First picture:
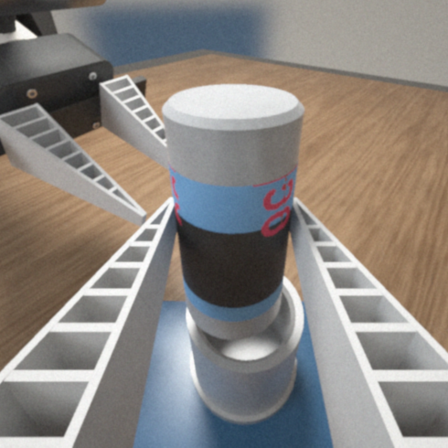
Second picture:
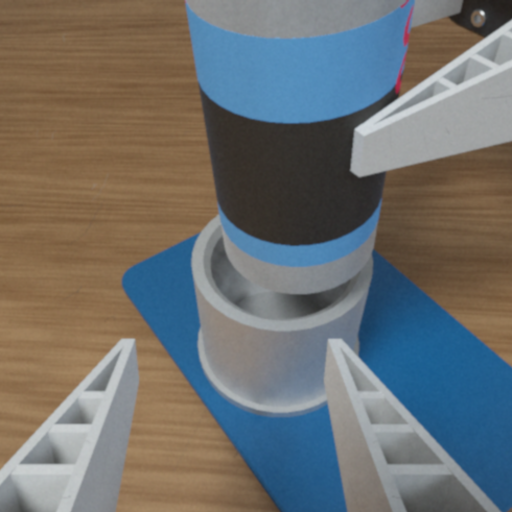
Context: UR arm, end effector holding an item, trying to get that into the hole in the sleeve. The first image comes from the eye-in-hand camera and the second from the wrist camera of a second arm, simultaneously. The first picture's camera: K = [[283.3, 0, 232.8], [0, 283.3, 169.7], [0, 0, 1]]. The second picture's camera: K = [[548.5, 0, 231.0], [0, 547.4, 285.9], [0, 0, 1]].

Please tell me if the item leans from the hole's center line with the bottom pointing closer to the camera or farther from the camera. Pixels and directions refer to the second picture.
Farther

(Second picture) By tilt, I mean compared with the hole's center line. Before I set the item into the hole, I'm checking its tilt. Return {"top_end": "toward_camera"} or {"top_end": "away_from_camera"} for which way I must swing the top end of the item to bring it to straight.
{"top_end": "away_from_camera"}

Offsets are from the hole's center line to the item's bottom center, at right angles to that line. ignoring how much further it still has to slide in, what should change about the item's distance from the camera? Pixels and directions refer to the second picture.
make it farther

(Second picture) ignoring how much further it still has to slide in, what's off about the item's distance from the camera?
it's too close

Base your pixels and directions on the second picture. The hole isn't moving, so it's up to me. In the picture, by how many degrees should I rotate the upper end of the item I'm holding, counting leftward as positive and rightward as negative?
-3°

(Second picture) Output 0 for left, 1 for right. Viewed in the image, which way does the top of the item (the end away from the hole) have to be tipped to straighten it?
1
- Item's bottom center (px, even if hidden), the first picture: (233, 295)
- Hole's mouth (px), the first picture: (244, 307)
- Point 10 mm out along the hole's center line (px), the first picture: (245, 294)
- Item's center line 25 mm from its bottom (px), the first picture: (233, 253)
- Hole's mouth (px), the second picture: (281, 256)
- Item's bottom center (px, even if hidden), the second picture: (298, 239)
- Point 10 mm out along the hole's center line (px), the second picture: (282, 232)
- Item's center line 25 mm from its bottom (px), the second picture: (298, 168)
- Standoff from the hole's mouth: 11 mm
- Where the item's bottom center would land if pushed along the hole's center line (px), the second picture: (296, 265)
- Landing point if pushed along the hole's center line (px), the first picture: (233, 310)

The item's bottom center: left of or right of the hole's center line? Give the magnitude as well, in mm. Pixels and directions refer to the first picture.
5 mm left

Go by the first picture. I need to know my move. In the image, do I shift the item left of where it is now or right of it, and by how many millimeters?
Right of it, 5 mm

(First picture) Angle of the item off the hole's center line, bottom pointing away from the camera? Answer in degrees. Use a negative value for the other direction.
-4
